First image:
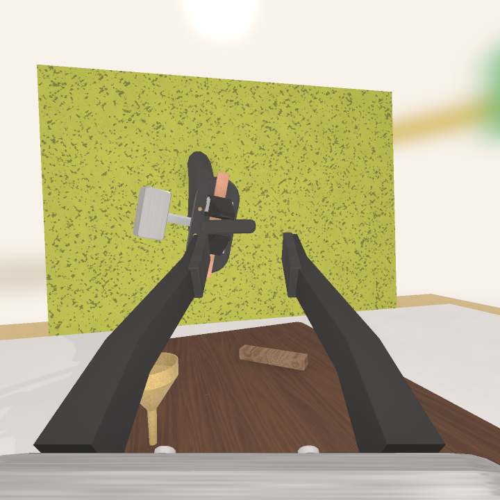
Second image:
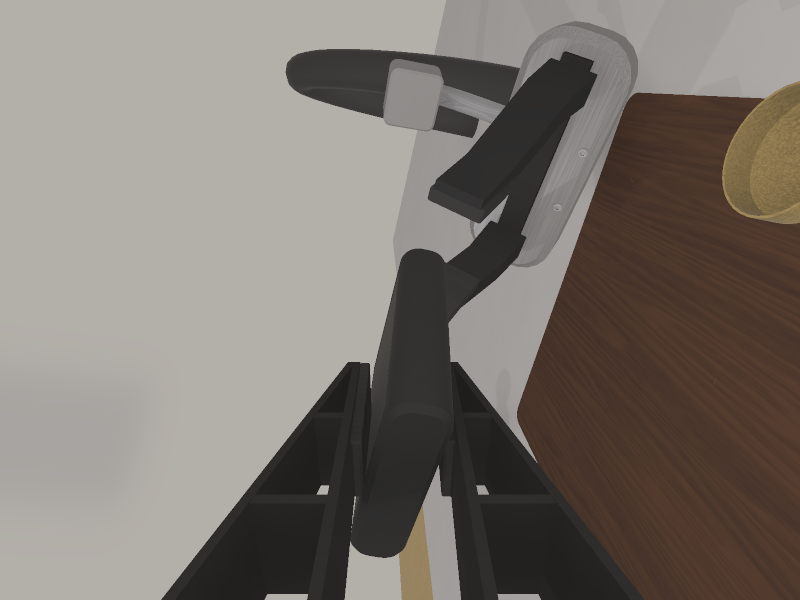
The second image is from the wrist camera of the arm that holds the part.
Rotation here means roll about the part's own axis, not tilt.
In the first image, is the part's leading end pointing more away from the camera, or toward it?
toward

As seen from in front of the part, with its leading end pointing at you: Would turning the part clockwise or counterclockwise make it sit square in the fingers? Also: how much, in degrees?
clockwise, 12°

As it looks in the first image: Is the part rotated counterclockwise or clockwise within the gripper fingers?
counterclockwise

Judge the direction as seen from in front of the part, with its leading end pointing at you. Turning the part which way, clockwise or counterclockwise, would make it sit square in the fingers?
clockwise
